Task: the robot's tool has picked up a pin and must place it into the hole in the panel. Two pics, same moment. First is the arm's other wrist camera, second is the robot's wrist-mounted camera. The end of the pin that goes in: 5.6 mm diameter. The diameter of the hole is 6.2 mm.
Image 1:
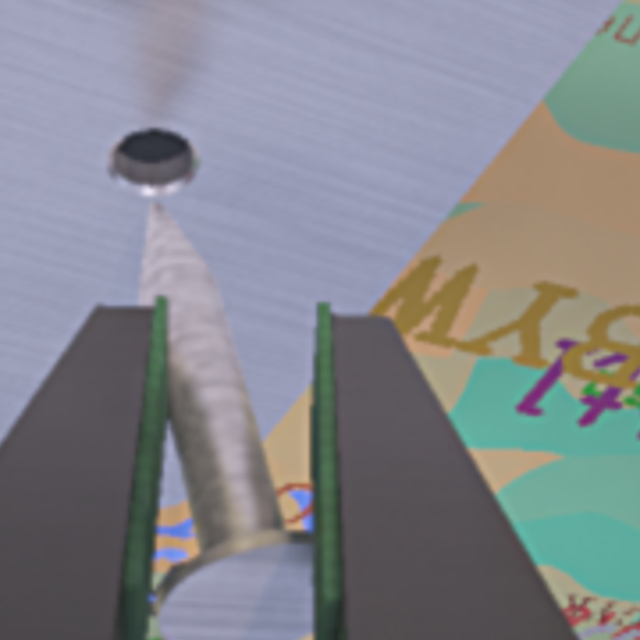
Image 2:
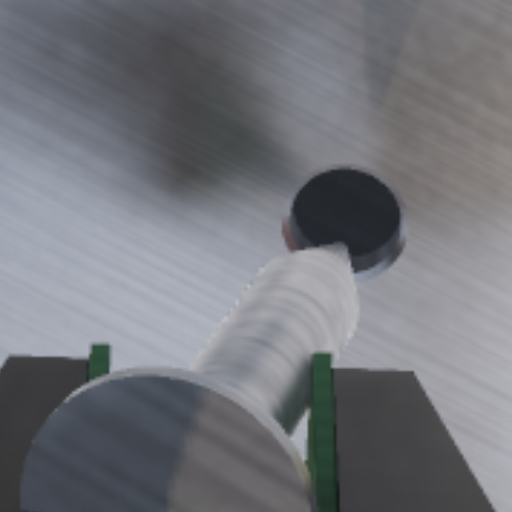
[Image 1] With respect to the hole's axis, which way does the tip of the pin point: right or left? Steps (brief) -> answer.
Tip at [155, 205]
30 mm back along its center line: [247, 556]
If it were straight, that would be at [168, 562]
The difference has a component of 79.8 px right
At about 16.43 px/mm, that's 79.8 / 16.43 = 4.9 mm
Its tail end leans asin(4.9 / 30) = 9° that way, so its tip points left
=> left
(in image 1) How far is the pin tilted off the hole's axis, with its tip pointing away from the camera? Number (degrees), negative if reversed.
-1
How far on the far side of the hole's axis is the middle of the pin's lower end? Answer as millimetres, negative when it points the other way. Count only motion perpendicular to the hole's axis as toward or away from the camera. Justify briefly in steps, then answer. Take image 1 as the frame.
Image 1: tip at [155, 205], hole at [153, 162]
Image 2: tip at [340, 249], hole at [344, 224]
Let g be the gap along the axis, d the offset away from image 1's camera, and s the offset to the right in image 1
s ≈ 0.0 mm
In image 1 it looks 3.1 mm out along the axis: 0.7 g + 0.71 d = 3.1
In image 2 it looks 1.4 mm out along the axis: 0.35 g - 0.93 d + 0.09 s = 1.4
Solving: g = 4.3 mm, d = 0.1 mm
=> 0.1
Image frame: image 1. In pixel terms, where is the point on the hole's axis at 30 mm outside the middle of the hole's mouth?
[165, 500]
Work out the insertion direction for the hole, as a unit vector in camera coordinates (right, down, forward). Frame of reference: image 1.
[-0.06, -0.71, 0.70]
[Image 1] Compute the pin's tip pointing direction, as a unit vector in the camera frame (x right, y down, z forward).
[-0.22, -0.70, 0.68]
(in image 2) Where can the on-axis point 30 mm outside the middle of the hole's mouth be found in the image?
[308, 461]
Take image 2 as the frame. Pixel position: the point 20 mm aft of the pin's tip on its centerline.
[246, 392]
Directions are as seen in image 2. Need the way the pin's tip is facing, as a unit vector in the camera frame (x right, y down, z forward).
[0.27, -0.30, 0.91]
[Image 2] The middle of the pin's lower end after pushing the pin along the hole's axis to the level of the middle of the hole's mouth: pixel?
[344, 222]
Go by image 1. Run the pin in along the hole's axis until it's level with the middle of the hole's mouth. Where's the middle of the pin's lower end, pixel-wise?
[153, 163]
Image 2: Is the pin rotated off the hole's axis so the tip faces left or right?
right
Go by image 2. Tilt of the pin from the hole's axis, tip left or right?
right
